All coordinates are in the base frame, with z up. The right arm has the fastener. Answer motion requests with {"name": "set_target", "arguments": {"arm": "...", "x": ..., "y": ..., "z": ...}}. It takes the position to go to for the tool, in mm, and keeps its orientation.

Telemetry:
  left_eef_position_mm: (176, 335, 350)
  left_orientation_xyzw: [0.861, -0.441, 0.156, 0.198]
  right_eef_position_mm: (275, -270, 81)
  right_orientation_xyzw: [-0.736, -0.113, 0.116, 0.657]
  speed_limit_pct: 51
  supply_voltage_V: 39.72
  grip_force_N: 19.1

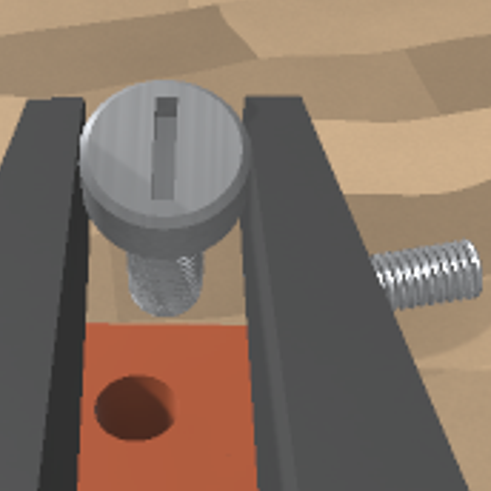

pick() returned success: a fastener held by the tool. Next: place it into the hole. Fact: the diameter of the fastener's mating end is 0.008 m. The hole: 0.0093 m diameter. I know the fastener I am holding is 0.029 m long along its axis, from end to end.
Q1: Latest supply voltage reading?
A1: 39.72 V
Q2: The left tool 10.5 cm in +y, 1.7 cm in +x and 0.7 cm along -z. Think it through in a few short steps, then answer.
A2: Now at (176, 335, 350)
Move by (17, 105, -7)
x: 176 + 17 = 193
y: 335 + 105 = 440
z: 350 - 7 = 343
=> {"name": "set_target", "arguments": {"arm": "left", "x": 193, "y": 440, "z": 343}}
